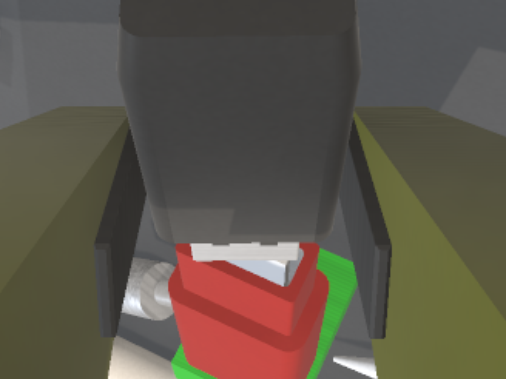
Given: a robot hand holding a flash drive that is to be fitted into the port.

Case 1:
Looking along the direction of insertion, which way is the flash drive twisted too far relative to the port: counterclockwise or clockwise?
counterclockwise

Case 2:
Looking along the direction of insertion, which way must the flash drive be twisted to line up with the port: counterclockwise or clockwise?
clockwise

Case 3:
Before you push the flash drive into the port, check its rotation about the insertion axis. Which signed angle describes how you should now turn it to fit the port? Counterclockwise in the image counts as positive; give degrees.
-25.5°
